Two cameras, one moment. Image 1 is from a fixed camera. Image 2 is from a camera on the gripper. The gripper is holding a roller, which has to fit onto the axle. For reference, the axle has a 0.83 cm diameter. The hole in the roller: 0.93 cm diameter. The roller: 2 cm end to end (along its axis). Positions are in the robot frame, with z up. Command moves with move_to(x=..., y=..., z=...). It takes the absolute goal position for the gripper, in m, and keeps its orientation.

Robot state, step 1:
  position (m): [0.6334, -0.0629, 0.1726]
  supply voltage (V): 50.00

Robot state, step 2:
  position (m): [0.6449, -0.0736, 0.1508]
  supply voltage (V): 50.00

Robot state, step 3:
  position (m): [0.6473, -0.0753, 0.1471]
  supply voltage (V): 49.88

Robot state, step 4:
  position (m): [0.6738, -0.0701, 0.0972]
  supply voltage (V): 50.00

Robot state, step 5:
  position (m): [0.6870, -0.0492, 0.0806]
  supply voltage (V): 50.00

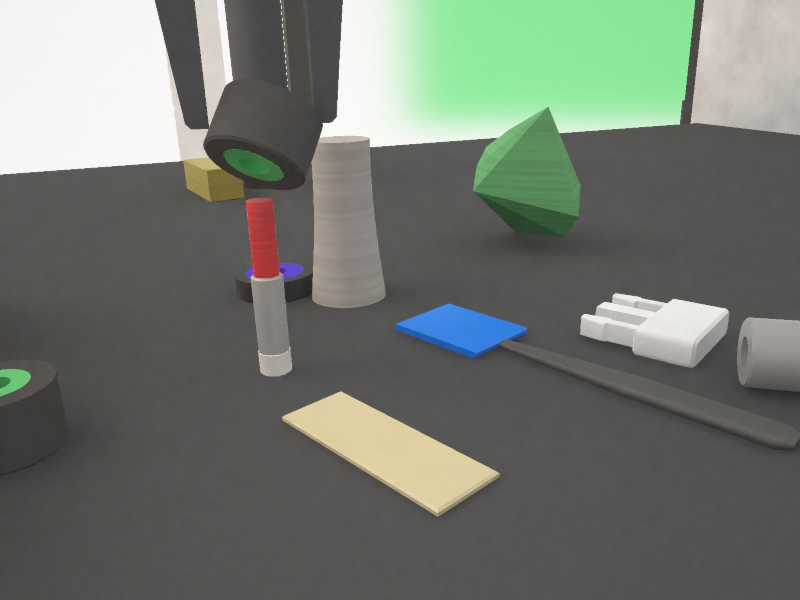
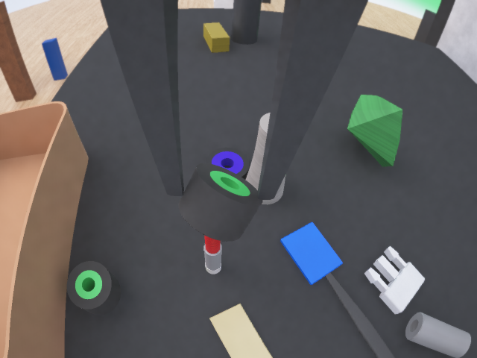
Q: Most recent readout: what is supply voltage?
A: 50.00 V
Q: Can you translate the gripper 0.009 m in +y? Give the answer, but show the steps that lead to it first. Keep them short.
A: Now at [0.6870, -0.0492, 0.0806]
Move by [0.0000, 0.0090, 0.0000]
x: 0.6870 + 0.0000 = 0.6870
y: -0.0492 + 0.0090 = -0.0402
z: 0.0806 + 0.0000 = 0.0806
=> move_to(x=0.6870, y=-0.0402, z=0.0806)
